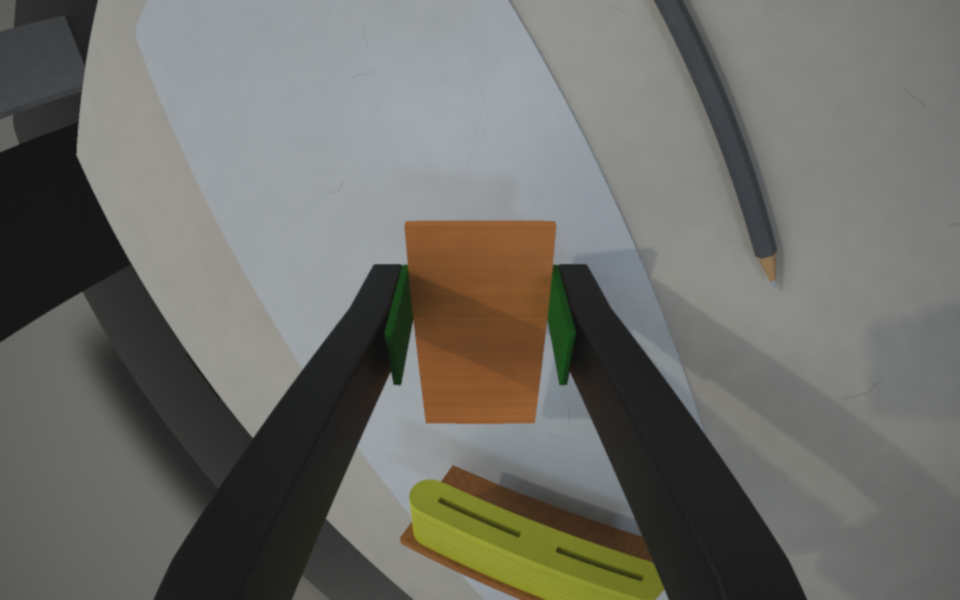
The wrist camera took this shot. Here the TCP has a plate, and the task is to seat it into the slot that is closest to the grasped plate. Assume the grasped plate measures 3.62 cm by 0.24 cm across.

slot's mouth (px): (478, 517)
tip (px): (480, 421)
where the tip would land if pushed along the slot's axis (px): (474, 504)
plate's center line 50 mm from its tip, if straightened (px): (489, 293)
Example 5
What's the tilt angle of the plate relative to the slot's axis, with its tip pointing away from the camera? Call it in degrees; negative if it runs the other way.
3
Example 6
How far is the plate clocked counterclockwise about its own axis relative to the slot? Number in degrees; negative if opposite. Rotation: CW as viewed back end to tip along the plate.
27
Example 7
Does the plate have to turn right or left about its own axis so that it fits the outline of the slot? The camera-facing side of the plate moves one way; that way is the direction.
left
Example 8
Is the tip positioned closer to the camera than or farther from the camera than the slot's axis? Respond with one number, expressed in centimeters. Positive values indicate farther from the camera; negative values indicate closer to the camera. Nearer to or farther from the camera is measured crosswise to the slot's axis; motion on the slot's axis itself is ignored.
0.62
